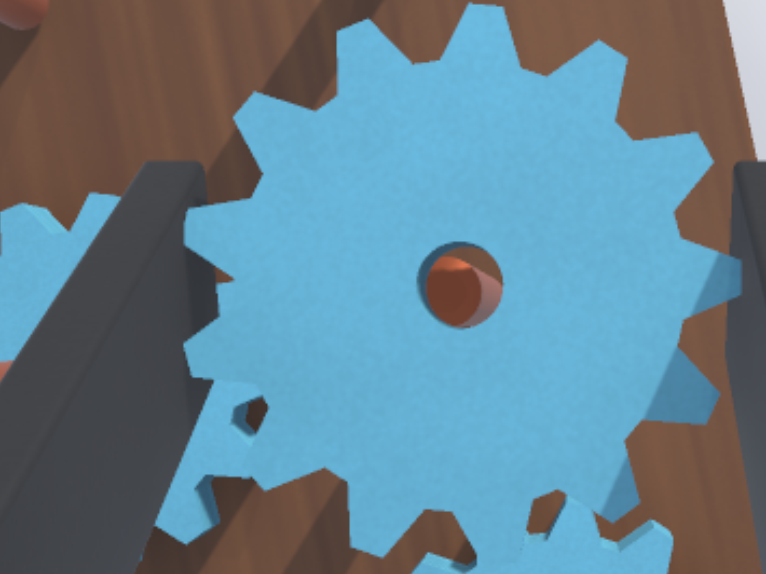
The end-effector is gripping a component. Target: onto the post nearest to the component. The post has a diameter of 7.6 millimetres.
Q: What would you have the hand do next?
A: Shift the component 3 mm left. Then push it straight on.
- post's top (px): (445, 291)
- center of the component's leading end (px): (467, 287)
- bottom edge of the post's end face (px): (445, 313)
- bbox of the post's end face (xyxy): [424, 270, 466, 312]
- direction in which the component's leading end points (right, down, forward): [0.00, 0.01, 1.00]
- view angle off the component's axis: 4.1 degrees

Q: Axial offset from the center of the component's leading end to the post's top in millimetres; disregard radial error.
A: Hard to tell when looking along the axis: about 0 to 19 mm. A look from the side would help.
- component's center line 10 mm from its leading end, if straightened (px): (459, 285)
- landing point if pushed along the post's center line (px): (473, 290)
